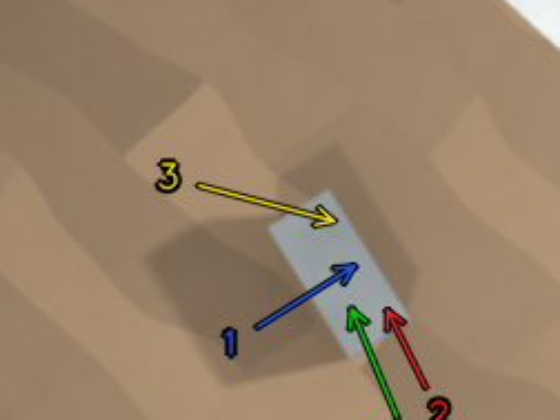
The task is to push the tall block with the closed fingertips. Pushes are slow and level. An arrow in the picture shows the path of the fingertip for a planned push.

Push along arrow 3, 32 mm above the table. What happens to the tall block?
It slides, and turns clockwise by about 25° (seen from above).

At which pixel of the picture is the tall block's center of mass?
(340, 279)

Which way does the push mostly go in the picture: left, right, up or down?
right

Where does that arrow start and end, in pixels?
From (198, 185) to (333, 220)
